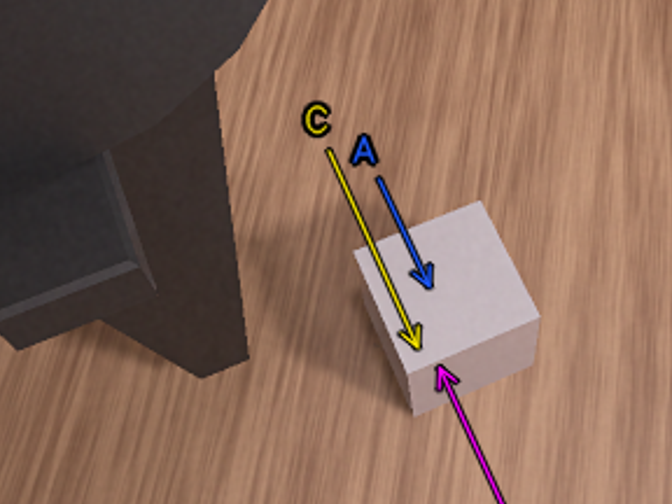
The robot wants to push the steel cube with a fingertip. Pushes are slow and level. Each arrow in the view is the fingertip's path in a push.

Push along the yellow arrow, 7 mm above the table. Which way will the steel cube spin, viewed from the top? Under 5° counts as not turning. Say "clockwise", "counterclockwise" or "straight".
counterclockwise
